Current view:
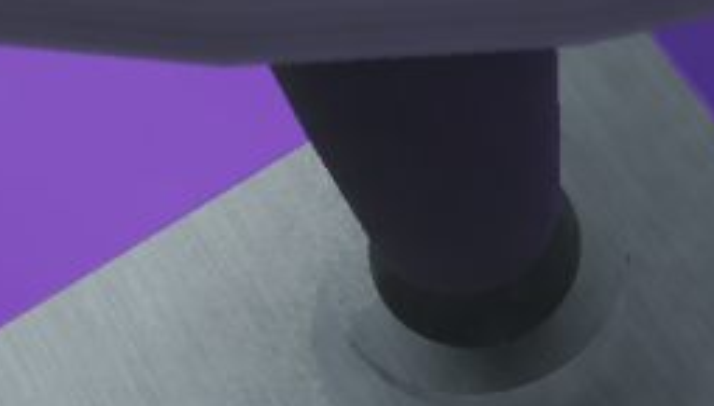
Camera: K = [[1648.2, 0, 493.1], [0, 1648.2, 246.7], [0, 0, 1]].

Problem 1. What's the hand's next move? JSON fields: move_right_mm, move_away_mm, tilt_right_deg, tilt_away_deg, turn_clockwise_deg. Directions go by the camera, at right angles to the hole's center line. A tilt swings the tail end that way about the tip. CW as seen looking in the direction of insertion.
{"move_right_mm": 0.1, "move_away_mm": 0.0, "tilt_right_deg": 0, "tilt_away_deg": 0, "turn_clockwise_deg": 0}
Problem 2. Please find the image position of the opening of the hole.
[474, 245]
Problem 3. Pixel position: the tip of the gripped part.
[461, 200]
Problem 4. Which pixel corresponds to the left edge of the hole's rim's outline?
[370, 272]
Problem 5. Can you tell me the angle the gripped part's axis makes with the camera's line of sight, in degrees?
23
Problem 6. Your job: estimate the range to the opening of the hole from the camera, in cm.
14.3 cm
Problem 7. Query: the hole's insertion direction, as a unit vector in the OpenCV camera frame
[0.08, 0.34, 0.94]
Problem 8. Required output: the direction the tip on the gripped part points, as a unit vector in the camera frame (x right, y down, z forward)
[0.09, 0.34, 0.93]
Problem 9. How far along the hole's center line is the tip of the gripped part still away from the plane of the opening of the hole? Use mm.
10.5 mm
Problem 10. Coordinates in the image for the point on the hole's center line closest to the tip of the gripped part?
[462, 200]
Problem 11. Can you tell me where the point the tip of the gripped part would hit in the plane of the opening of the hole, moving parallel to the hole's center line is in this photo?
[472, 245]
